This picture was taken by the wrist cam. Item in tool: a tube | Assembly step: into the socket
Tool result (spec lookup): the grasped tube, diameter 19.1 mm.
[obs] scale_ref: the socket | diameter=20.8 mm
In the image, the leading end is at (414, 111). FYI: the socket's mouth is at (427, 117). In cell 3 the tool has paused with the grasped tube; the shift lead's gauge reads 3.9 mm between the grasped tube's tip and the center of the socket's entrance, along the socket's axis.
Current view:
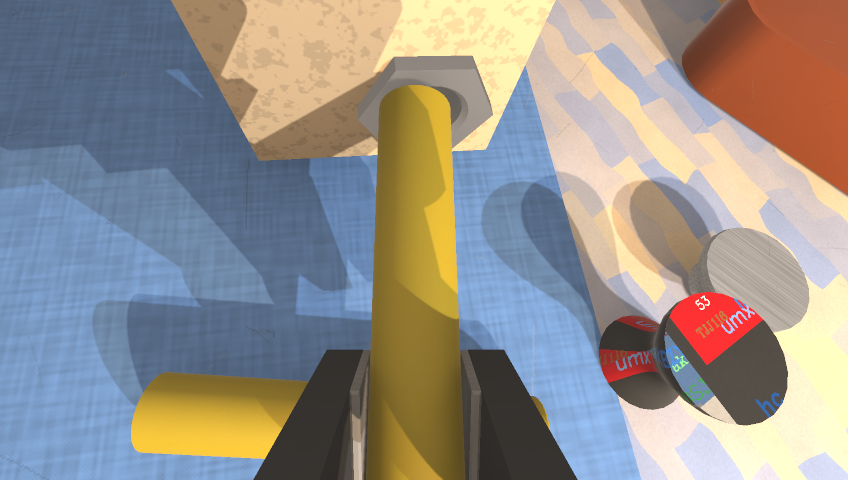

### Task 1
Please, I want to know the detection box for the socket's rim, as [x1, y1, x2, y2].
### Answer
[392, 91, 462, 139]
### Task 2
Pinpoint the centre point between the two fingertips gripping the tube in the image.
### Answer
(415, 397)
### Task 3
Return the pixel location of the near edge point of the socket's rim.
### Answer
(424, 91)
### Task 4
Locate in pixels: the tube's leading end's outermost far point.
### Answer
(418, 133)
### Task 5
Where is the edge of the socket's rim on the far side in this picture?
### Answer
(430, 138)
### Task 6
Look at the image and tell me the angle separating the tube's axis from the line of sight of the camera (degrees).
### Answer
50
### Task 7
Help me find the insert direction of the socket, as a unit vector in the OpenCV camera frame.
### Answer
[-0.12, -0.94, 0.31]
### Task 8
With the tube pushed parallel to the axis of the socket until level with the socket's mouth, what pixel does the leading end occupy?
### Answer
(412, 99)
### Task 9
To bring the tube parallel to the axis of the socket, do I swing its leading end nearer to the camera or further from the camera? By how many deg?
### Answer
1° nearer
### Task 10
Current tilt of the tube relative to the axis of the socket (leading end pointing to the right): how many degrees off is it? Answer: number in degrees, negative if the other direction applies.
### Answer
7
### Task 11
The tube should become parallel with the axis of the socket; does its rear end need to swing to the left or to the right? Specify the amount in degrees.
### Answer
7° right
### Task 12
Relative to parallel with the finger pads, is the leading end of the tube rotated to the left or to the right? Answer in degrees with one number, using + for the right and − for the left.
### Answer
0
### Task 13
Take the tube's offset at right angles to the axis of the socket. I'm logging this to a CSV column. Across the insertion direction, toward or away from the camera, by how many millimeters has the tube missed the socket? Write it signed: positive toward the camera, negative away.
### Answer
8.1
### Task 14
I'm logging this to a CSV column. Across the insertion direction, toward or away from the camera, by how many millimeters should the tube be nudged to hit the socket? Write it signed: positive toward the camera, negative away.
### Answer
-8.1
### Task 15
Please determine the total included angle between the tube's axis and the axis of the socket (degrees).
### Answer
7
